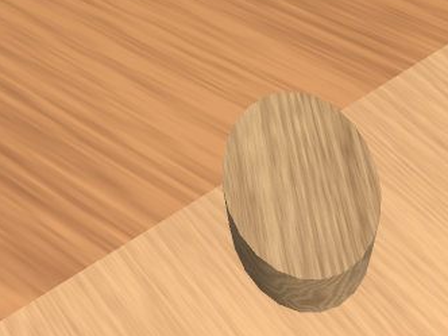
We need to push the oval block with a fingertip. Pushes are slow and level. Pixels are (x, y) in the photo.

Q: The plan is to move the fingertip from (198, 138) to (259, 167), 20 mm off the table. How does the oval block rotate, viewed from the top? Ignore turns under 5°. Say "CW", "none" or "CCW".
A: none
